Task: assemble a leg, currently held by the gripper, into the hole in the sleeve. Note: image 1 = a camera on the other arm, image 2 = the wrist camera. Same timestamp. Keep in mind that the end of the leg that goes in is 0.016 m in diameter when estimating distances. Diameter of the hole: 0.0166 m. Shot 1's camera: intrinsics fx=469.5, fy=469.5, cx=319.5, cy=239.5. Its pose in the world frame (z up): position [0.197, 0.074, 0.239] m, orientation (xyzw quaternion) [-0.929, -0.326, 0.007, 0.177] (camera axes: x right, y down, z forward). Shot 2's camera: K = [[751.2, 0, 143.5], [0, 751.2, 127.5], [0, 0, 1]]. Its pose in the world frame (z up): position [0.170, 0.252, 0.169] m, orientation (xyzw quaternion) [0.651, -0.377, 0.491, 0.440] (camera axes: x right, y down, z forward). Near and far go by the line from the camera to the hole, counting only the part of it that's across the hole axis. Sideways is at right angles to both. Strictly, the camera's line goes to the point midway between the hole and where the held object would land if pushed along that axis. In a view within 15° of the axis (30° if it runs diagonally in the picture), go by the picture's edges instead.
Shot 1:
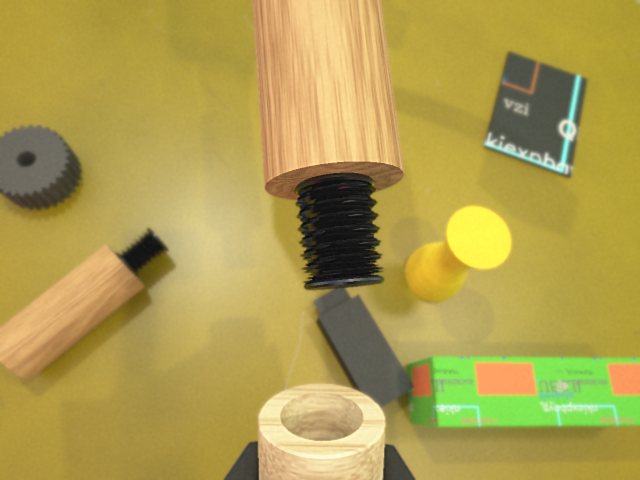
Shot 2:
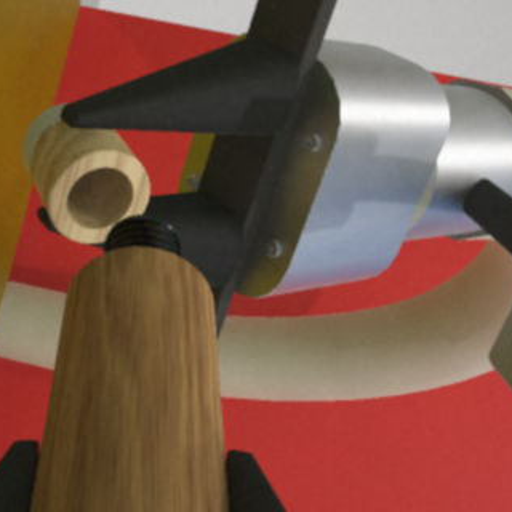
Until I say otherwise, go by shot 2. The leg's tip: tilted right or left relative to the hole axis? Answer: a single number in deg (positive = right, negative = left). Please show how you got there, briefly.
Tip at x=142, y=245
50 mm back along its center line: x=133, y=443
If it were straight, that would be at x=258, y=424
The difference has a component of 115.4 px left
At about 6.89 px/mm, that's 115.4 / 6.89 = 16.7 mm
Its back end leans asin(16.7 / 50) = 20° that way, so its tip points right
Final answer: +20
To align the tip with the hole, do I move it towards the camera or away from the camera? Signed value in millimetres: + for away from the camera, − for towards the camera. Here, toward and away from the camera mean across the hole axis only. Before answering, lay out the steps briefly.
Shot 2: tip at x=142, y=245, hole at x=100, y=198
Shot 1: tip at x=344, y=286, hole at x=321, y=414
Let g be the gap along the axis, d the offset away from shot 2's camera, and s the offset to the right in shot 2
s ≈ 2.4 mm
In shot 2 it looks 12.6 mm out along the axis: 0.56 g + 0.83 d - 0.01 s = 12.6
In shot 1 it looks 22.7 mm out along the axis: 0.84 g - 0.36 d - 0.4 s = 22.7
Solving: g = 26.9 mm, d = -2.9 mm
Final answer: +2.9
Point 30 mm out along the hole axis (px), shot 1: x=324, y=270
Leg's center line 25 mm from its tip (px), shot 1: x=331, y=158
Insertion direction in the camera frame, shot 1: [-0.01, 0.98, 0.21]
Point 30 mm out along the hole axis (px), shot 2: x=144, y=269
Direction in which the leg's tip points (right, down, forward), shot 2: [0.03, -0.43, 0.90]
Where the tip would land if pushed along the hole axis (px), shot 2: x=103, y=184
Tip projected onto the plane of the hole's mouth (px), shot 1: x=341, y=414
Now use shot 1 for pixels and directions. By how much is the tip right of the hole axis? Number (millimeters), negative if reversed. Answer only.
+3.8
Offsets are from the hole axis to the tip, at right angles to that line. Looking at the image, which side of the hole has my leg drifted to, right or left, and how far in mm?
Right, 3.8 mm
